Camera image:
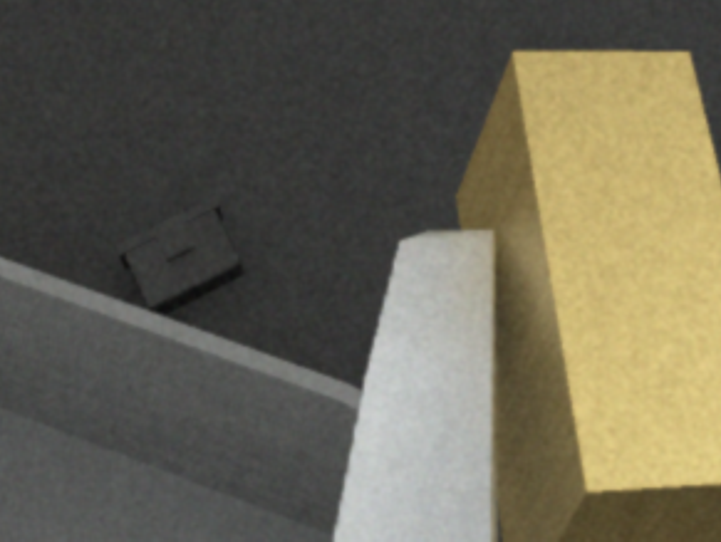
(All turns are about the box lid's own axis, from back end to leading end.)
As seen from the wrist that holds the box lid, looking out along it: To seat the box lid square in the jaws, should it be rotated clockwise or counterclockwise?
counterclockwise

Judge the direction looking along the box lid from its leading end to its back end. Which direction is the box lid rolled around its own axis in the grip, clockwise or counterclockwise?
counterclockwise

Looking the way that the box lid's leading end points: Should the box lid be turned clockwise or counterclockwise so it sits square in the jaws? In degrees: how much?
14 degrees counterclockwise
